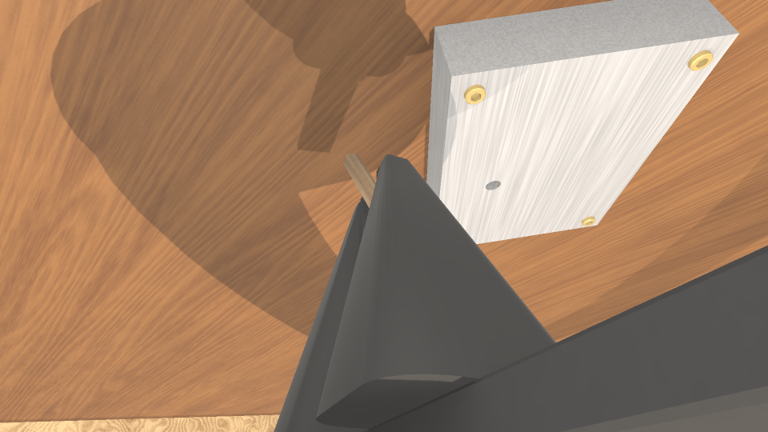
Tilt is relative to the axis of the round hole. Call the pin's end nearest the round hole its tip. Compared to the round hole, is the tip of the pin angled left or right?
Left.
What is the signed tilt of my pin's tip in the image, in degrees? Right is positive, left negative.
-17°
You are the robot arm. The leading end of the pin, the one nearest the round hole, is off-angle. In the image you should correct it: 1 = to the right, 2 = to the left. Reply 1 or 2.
1
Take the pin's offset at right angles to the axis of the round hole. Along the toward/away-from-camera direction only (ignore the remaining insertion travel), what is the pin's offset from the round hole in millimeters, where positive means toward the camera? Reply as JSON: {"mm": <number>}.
{"mm": 30}
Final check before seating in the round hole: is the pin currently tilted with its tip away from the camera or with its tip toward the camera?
It is tilted with its tip 11° away from the camera.
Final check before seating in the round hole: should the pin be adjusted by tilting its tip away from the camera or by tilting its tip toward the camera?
It should be adjusted by tilting its tip 11° toward the camera.
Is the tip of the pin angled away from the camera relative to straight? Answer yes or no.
yes
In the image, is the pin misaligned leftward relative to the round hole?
Yes
